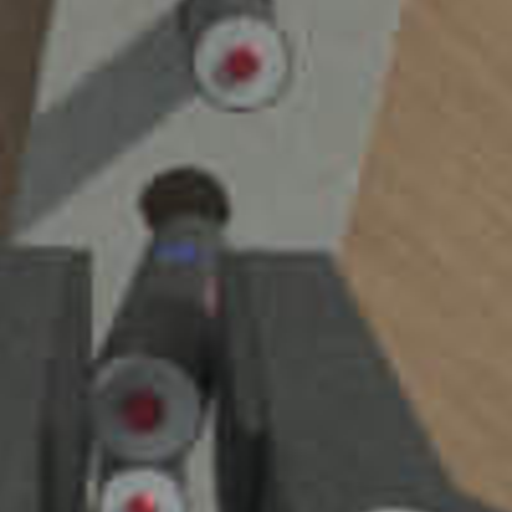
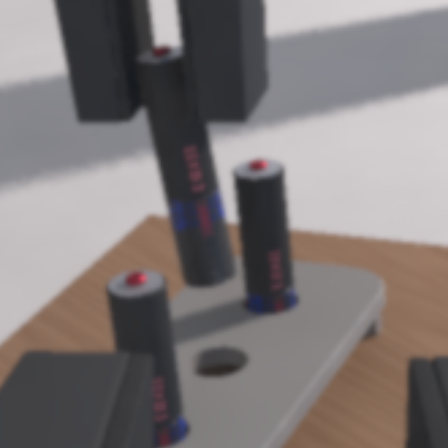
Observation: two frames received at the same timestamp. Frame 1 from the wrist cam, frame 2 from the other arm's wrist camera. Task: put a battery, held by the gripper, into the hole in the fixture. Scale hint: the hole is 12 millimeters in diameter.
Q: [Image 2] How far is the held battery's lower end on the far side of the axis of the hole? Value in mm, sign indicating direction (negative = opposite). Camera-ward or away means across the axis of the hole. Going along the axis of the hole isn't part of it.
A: 0.0
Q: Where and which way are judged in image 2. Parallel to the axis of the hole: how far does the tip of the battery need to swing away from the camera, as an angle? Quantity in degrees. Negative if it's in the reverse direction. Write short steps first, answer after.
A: Tip at (210, 278)
30 mm back along its center line: (178, 128)
If it were straight, that would be at (193, 130)
The difference has a component of 4.8 px away from the camera
At about 1.93 px/mm, that's 4.8 / 1.93 = 2.5 mm
Its back end leans asin(2.5 / 30) = 5° that way, so its tip points towards the camera
Final answer: 5
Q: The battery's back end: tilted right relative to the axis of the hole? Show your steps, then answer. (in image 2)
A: Tip at (210, 278)
30 mm back along its center line: (178, 128)
If it were straight, that would be at (193, 130)
The difference has a component of 14.7 px left
At about 5.52 px/mm, that's 14.7 / 5.52 = 2.7 mm
Its back end leans asin(2.7 / 30) = 5° that way, so its tip points right
Final answer: no
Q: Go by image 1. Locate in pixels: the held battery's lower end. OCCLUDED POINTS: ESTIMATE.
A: (190, 257)
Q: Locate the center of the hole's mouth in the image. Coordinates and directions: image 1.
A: (184, 210)
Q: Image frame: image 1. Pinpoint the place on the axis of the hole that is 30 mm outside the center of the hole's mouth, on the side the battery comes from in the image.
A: (189, 295)
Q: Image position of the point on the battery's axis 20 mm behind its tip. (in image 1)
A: (172, 313)
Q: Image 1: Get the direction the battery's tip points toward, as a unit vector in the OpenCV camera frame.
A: [0.11, -0.21, 0.97]
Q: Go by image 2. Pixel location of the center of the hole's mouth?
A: (218, 361)
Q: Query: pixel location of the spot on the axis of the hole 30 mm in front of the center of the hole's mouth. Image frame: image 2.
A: (202, 222)
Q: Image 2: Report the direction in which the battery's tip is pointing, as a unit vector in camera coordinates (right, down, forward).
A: [0.18, 0.92, 0.36]
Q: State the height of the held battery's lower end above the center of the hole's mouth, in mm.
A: 18.3 mm
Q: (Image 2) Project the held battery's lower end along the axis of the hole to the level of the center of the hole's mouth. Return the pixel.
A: (220, 361)
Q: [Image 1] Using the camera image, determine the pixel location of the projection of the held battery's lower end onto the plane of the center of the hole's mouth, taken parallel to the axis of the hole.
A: (186, 209)
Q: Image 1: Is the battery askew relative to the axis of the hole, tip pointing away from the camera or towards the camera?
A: away
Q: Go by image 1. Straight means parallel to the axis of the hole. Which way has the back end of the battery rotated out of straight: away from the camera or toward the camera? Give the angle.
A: Toward the camera, 3°
